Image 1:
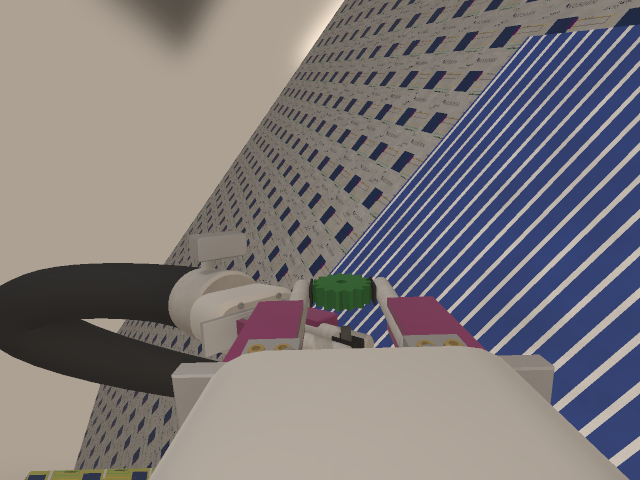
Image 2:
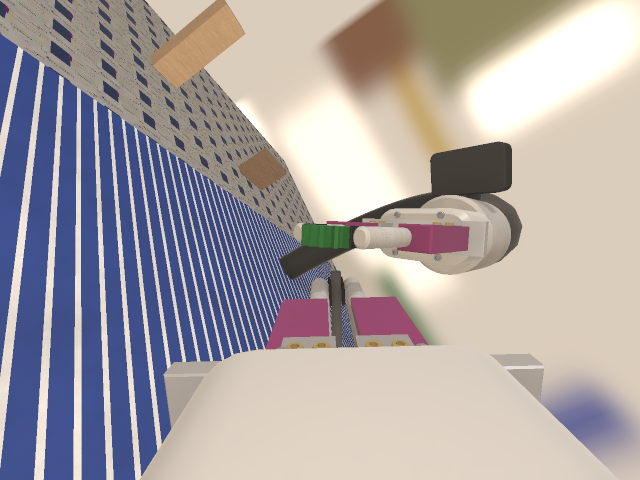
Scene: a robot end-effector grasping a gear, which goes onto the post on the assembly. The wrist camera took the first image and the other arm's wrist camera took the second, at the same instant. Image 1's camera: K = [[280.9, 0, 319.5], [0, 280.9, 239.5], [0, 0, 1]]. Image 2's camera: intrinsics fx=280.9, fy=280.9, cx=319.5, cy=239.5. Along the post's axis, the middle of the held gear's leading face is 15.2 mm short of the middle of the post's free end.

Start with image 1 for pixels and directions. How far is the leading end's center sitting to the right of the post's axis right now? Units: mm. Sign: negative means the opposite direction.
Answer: -0.8

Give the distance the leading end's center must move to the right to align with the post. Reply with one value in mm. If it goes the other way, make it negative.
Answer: 0.8

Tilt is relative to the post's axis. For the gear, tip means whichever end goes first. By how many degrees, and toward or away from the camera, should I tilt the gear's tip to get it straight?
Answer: 7.6 degrees, toward the camera.

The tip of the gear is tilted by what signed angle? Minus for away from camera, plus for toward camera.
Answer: -7.6°

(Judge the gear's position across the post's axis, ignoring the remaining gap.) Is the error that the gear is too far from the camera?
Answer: Yes

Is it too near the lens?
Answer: No
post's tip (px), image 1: (345, 327)
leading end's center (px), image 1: (342, 299)
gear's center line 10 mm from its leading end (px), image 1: (341, 282)
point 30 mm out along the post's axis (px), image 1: (341, 274)
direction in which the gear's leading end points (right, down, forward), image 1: [0.04, 0.98, 0.17]
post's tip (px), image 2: (335, 271)
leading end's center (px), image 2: (332, 245)
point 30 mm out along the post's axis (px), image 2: (334, 216)
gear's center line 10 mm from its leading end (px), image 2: (333, 226)
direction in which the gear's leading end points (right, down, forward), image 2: [-0.04, 1.00, 0.06]
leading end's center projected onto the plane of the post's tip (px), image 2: (333, 273)
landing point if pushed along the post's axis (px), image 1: (344, 325)

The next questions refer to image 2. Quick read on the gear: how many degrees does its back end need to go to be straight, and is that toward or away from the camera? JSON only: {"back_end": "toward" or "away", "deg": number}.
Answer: {"back_end": "toward", "deg": 6.9}

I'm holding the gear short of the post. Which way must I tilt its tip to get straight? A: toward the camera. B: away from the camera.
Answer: B
